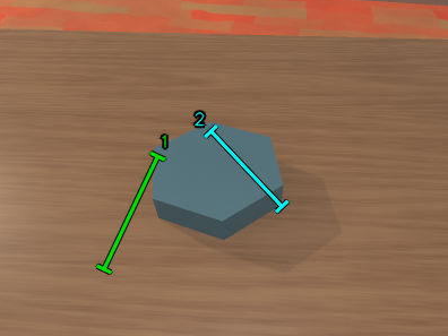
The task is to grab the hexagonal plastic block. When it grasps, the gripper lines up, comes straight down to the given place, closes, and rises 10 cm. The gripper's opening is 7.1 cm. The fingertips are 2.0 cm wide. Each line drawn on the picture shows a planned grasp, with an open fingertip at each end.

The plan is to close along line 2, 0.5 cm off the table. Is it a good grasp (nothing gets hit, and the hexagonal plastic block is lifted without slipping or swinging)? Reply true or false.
true
